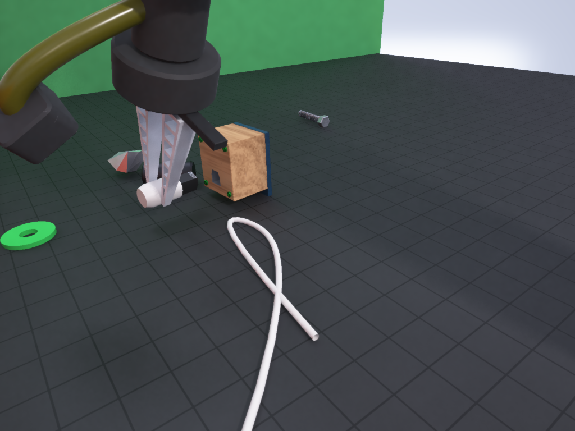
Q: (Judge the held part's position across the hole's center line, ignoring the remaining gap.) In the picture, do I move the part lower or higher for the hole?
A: Move it lower in the picture.
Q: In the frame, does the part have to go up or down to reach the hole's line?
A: It has to go down in the frame.
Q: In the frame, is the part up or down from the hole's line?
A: It's up from the line in the frame.
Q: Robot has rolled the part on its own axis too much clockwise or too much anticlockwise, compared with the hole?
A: clockwise
